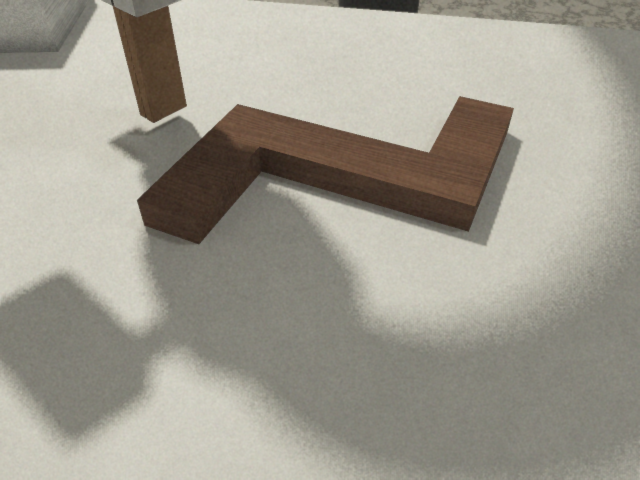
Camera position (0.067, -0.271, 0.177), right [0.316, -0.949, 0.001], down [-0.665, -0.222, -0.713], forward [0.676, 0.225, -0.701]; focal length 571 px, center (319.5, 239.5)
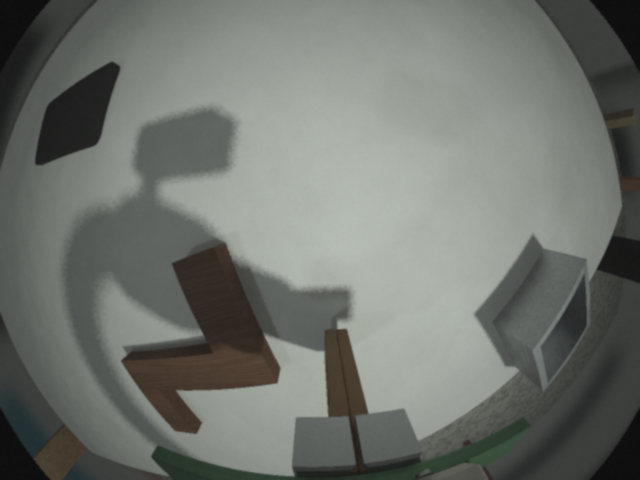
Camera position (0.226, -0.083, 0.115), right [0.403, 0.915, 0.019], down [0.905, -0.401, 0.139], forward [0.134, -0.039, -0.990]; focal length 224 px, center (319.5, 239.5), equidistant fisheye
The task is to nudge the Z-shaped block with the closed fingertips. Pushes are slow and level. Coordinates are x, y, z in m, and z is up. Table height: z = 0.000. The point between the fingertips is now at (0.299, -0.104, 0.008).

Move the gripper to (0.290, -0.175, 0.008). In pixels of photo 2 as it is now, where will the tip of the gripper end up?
(225, 365)

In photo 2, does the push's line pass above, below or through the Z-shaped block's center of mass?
Through it

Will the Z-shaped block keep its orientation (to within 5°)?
Yes

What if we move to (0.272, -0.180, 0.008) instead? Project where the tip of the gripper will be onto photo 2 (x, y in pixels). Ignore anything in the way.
(204, 345)

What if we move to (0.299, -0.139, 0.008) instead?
(280, 364)
